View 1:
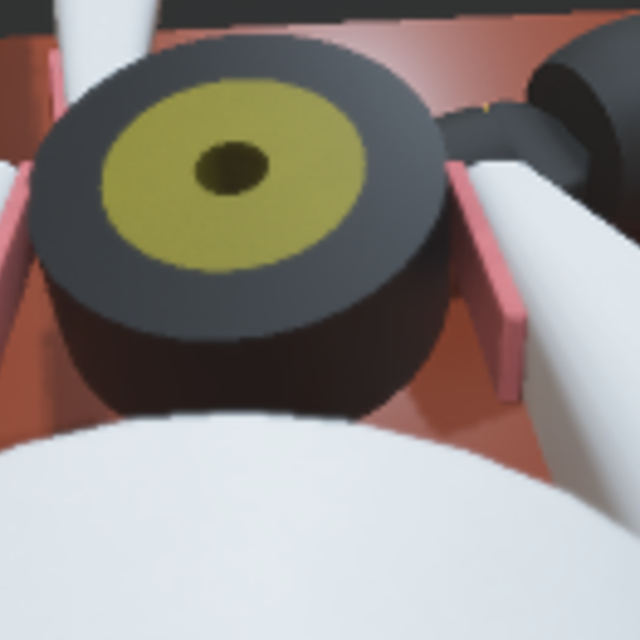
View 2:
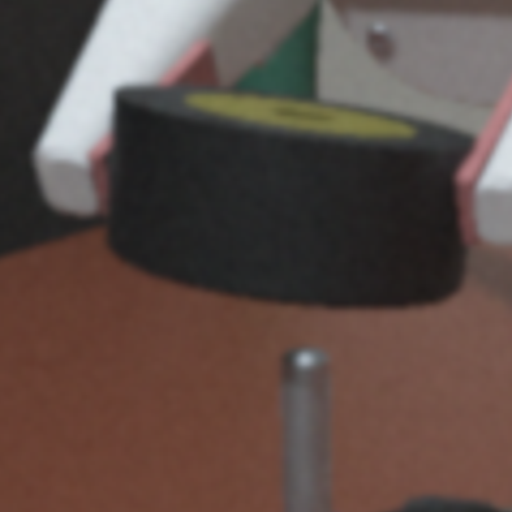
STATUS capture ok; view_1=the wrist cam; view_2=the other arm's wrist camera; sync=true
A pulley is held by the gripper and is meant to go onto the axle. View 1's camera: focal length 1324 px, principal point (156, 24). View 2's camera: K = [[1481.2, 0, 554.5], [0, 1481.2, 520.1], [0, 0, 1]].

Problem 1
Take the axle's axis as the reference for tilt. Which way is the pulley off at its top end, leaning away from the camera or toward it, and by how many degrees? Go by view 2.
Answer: Toward the camera, 2°
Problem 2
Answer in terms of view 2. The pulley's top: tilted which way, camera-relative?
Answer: Toward the camera.
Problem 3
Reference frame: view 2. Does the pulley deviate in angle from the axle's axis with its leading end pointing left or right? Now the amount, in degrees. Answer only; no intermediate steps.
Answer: 7° left
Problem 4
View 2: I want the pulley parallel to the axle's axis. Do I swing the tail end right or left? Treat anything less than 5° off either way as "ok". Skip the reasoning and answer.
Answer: left
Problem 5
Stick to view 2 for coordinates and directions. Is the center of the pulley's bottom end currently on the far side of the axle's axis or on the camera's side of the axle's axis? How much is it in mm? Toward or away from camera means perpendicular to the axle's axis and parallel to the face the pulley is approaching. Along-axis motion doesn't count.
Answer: 3.0 mm to the camera's side
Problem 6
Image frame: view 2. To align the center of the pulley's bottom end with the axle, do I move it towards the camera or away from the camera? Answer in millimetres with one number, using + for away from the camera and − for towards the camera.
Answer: 3.0
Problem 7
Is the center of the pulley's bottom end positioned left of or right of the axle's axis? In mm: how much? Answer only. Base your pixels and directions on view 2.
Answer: 1.8 mm left
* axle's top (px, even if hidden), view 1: (247, 373)
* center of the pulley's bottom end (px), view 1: (252, 283)
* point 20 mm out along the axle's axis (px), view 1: (247, 254)
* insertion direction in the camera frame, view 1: [0.04, 0.79, 0.61]
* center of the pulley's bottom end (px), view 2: (288, 266)
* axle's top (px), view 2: (304, 351)
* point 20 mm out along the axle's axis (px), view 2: (301, 192)
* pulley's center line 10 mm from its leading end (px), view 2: (295, 185)
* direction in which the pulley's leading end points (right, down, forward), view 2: [-0.15, 0.93, 0.34]
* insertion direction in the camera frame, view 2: [-0.04, 0.94, 0.33]
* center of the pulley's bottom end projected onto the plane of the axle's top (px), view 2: (290, 356)
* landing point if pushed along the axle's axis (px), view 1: (251, 348)
